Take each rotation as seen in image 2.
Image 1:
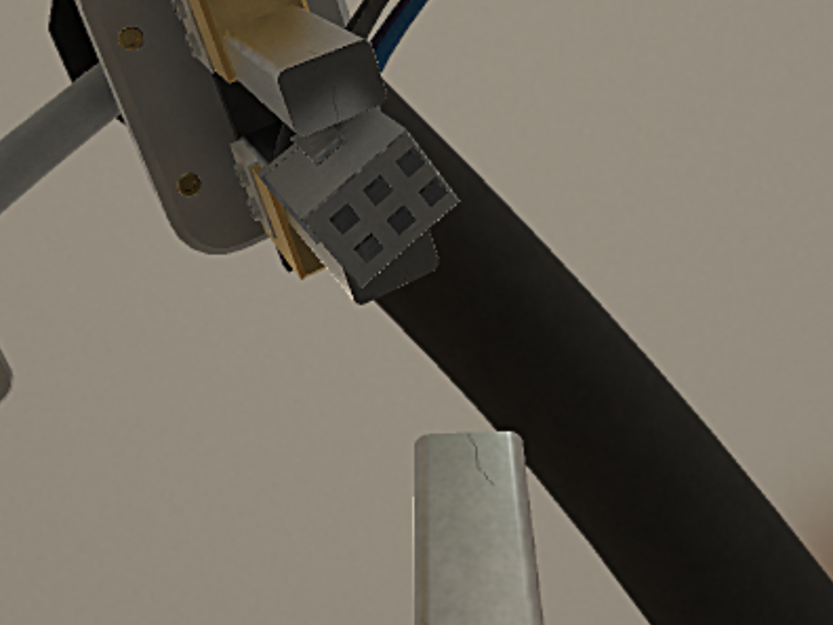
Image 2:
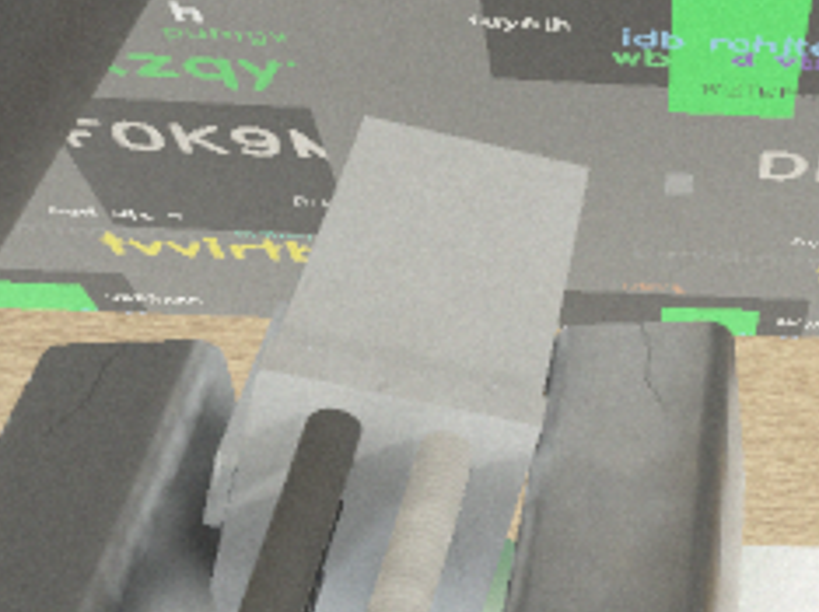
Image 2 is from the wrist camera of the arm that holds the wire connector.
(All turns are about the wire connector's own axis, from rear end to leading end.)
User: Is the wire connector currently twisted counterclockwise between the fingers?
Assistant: No
